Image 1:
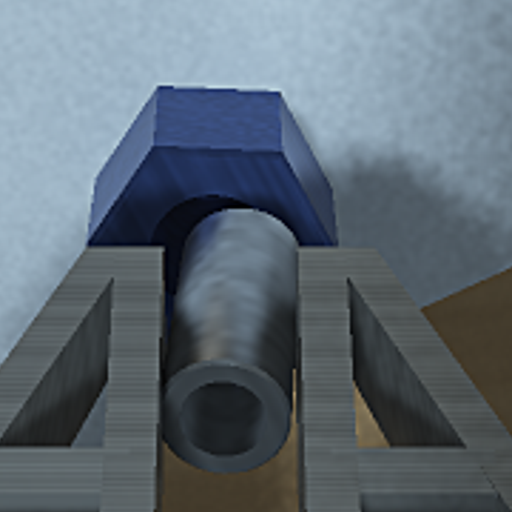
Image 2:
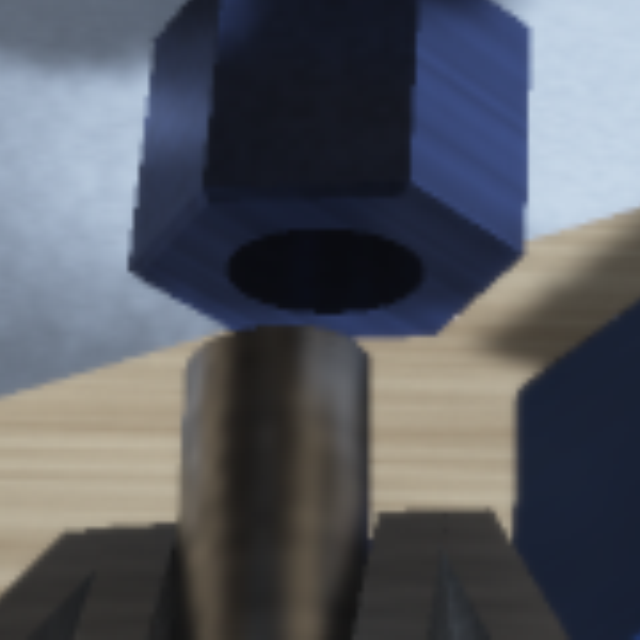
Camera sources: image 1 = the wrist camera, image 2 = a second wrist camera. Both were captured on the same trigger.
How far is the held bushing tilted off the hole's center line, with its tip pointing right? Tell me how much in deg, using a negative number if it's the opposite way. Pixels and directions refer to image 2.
-3

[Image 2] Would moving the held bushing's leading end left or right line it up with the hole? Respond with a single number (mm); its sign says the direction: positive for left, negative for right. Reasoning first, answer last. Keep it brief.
Tip at (278,369), hole at (325,272)
Gap along the axis ≈ 3.3 mm
Pushed straight in, it lands at (285,285)
Its miss has a component of 39.4 px left
Scale that way ≈ 25.38 px/mm
Offset = 39.4 / 25.38 = 1.6 mm
Answer: -1.6

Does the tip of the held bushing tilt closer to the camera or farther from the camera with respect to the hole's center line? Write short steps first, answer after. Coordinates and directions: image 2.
If it were straight, the held bushing would be seen about 68° from end-on
It's seen about 64° from end-on
Its tail end leans 68 - 64 = 4° closer to the camera, so its tip points farther from the camera
Answer: farther

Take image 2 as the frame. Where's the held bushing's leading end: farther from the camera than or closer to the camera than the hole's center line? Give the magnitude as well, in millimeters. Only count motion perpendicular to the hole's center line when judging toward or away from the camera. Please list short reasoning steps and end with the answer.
Image 2: tip at (278,369), hole at (325,272)
Image 1: tip at (242,261), hole at (212,253)
Let g be the gap along the axis, d the offset away from image 2's camera, and s the offset to the right in image 2
s ≈ -1.6 mm
In image 2 it looks 3.6 mm out along the axis: 0.91 g + 0.41 d = 3.6
In image 1 it looks 0.5 mm out along the axis: 0.43 g - 0.89 d - 0.16 s = 0.5
Solving: g = 3.4 mm, d = 1.3 mm
Answer: 1.3 mm farther
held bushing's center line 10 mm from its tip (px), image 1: (231,349)
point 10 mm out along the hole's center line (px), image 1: (211,329)
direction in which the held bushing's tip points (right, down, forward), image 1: [0.06, -0.43, 0.90]
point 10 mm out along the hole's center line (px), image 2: (307,532)
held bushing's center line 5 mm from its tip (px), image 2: (275,496)
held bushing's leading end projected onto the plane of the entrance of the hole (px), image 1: (241,237)

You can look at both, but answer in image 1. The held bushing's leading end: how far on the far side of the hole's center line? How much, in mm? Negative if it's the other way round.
-1.1

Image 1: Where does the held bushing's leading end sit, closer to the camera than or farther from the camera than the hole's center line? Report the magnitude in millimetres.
1.1 mm closer
